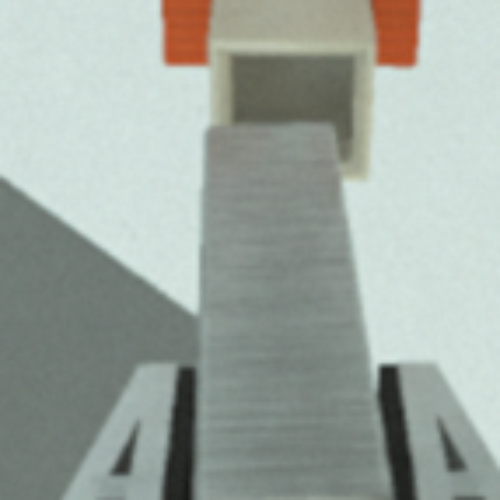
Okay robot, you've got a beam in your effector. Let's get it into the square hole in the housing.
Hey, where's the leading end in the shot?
(270, 179)

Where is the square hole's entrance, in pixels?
(291, 114)

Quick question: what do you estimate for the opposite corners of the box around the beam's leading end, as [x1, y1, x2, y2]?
[203, 121, 334, 234]

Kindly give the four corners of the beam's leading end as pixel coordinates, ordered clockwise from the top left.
(203, 126), (334, 121), (333, 230), (208, 234)

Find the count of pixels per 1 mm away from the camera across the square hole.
5.3

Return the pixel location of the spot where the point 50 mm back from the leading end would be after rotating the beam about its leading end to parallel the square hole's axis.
(268, 406)

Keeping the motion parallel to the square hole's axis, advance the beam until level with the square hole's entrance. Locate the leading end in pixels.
(270, 140)

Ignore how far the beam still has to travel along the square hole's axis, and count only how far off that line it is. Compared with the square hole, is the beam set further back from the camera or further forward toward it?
Further back

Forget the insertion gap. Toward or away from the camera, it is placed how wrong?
Too far away from the camera

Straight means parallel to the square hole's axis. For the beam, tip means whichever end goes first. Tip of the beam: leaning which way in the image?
Left

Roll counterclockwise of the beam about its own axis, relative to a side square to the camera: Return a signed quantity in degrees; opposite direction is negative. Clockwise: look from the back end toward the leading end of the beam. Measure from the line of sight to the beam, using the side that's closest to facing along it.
-2
